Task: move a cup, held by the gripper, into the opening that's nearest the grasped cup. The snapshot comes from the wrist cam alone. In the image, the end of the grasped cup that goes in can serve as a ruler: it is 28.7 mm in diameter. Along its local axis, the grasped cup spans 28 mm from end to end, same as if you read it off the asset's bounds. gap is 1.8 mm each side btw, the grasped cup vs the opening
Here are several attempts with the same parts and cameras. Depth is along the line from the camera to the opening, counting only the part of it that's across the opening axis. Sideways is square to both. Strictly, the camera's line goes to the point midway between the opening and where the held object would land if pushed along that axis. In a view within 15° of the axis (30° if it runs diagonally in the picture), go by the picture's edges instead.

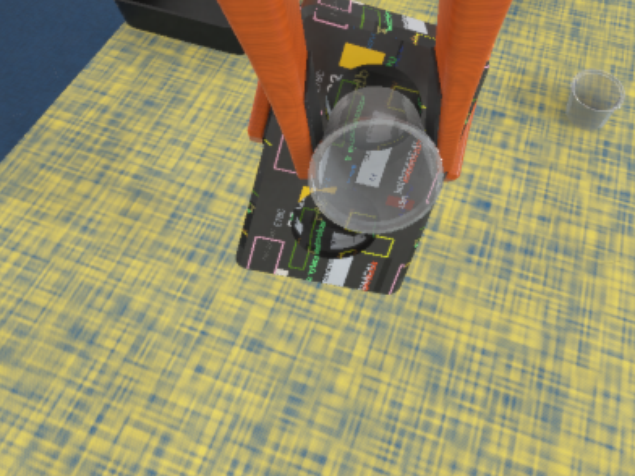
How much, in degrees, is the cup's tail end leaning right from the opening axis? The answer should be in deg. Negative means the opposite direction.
0
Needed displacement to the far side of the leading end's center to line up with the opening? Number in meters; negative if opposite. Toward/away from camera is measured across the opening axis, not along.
0.000
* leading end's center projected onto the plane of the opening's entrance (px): (373, 108)

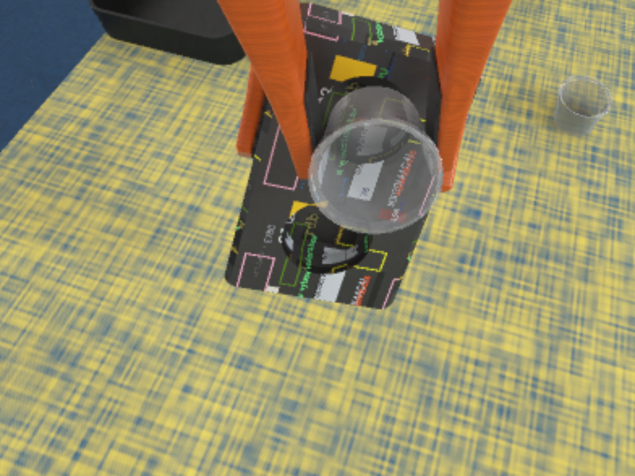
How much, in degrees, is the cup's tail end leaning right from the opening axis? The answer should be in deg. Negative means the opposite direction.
-2
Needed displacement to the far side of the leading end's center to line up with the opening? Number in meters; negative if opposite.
0.002
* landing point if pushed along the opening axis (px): (373, 114)

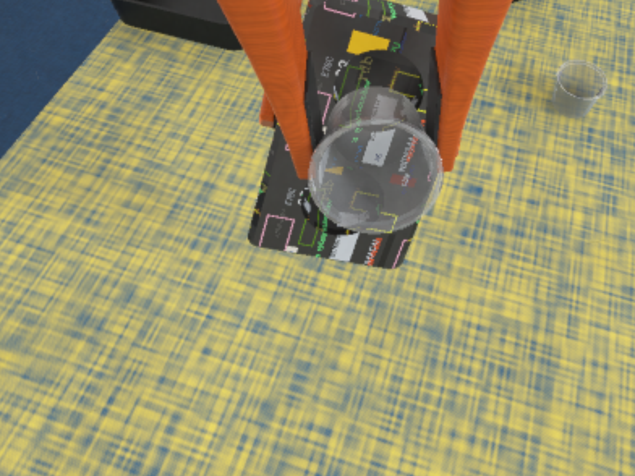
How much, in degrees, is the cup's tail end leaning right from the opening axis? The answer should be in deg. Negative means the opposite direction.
-2
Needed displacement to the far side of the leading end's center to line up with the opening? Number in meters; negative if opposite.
0.001
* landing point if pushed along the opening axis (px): (370, 91)

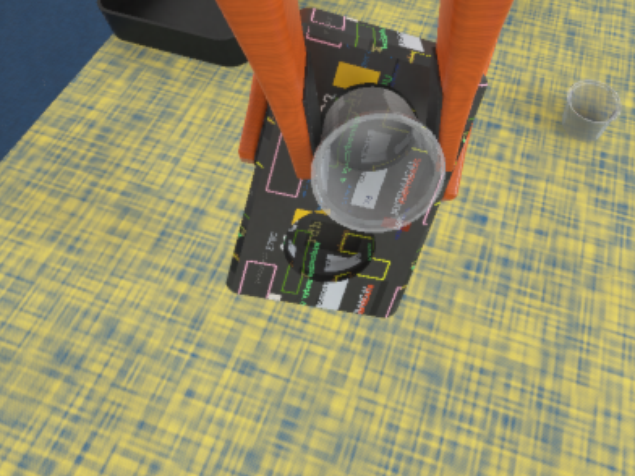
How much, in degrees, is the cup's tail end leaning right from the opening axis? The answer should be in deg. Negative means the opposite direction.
4
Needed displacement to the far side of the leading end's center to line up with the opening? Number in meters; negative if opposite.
0.003
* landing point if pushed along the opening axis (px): (369, 120)

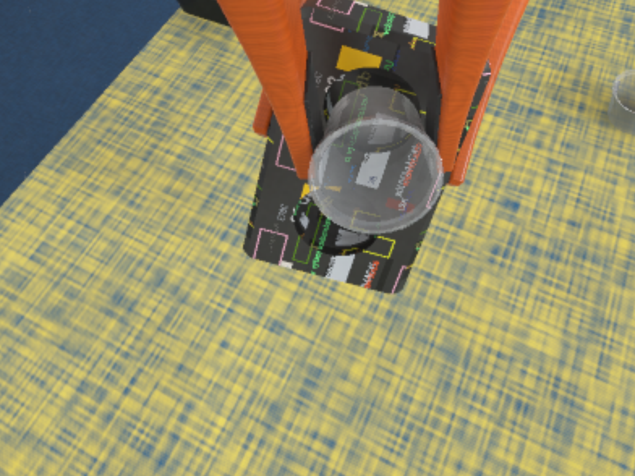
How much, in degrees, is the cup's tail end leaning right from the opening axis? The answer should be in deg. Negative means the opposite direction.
7
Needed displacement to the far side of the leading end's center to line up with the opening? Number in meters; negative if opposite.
0.001
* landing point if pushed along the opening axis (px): (378, 109)

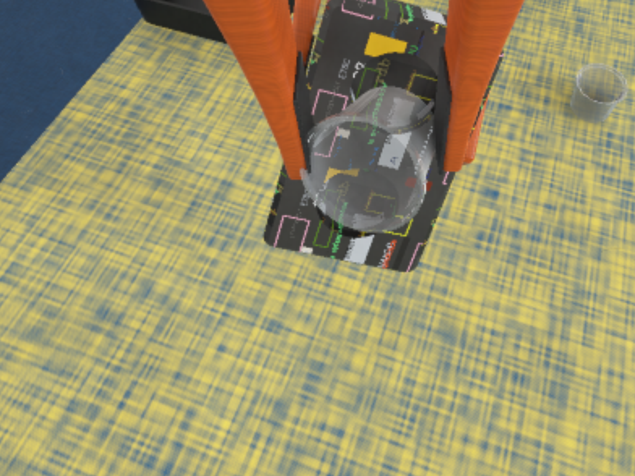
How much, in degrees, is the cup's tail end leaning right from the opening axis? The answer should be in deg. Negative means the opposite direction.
-21
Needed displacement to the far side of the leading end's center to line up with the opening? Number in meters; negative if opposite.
0.001
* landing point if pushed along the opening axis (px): (389, 92)

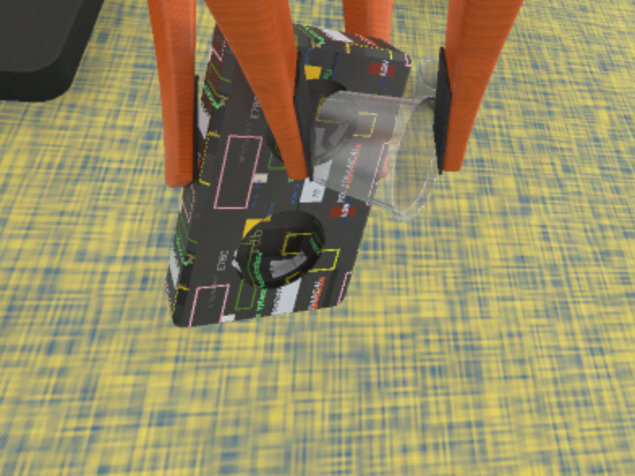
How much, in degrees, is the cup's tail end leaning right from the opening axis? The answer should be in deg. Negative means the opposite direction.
29
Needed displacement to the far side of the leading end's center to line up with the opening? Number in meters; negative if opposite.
0.004
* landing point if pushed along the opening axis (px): (312, 112)

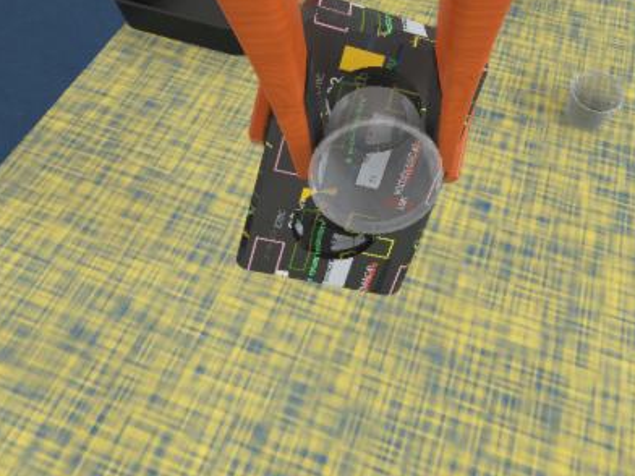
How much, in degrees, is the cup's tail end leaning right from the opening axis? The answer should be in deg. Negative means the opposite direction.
0
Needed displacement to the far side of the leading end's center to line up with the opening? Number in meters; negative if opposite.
0.001
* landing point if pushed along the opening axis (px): (373, 107)
